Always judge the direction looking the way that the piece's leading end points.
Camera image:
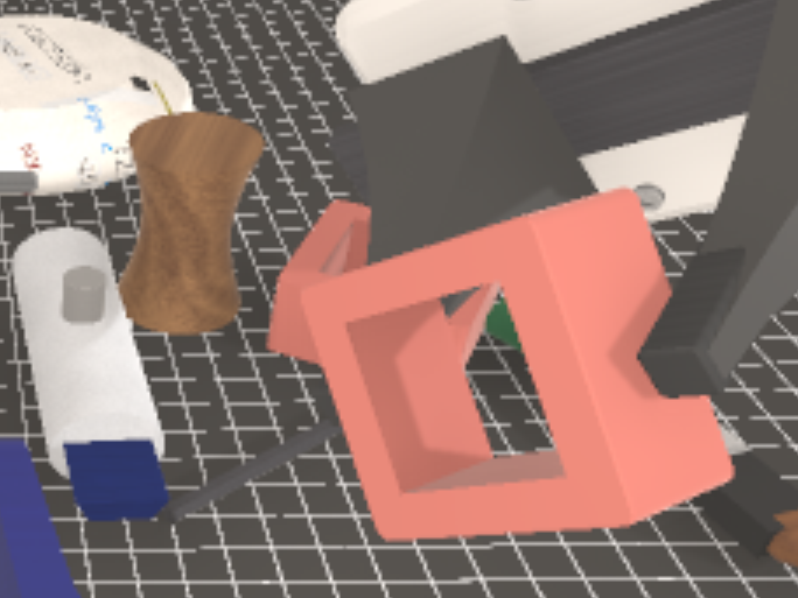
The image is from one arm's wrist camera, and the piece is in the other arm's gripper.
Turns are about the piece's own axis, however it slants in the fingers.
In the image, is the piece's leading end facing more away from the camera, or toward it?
Toward

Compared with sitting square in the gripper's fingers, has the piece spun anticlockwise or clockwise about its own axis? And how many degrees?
Clockwise, 5°
